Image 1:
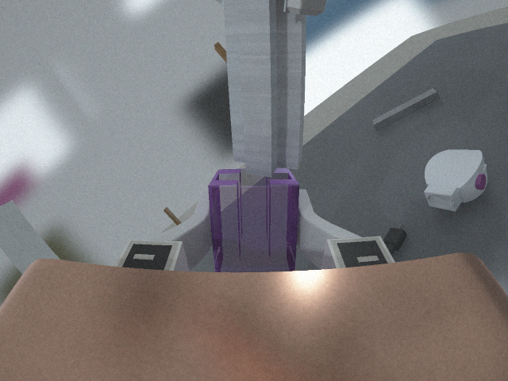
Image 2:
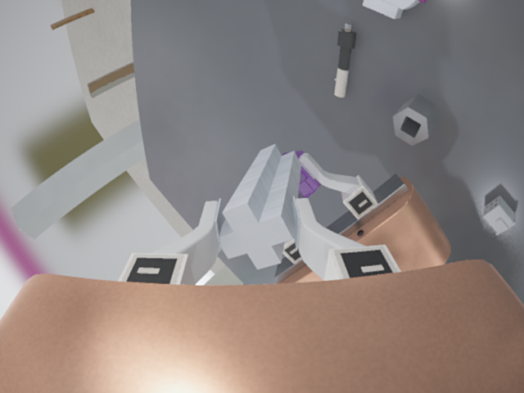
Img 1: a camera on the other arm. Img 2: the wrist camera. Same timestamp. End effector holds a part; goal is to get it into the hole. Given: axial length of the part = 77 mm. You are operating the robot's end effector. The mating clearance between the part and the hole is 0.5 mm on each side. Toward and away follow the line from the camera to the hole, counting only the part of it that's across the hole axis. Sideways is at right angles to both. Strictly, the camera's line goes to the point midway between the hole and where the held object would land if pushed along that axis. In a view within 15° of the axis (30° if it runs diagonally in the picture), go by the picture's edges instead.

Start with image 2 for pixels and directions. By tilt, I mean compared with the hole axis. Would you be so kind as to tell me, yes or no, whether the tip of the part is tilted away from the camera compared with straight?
Yes
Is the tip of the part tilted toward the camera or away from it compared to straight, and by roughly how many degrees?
Away from the camera, 4°
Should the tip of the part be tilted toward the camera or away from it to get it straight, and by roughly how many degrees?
Toward the camera, 4°
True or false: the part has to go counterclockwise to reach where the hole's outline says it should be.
True.
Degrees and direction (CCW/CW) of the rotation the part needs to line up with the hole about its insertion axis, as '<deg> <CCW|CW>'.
19 CCW
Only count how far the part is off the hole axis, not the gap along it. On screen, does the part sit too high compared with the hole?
Yes
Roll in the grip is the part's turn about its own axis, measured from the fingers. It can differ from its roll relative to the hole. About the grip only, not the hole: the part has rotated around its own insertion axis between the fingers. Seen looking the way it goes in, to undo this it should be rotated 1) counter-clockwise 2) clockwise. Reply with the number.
2
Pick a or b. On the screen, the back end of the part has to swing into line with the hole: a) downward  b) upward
b
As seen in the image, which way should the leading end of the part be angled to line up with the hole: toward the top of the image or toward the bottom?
bottom
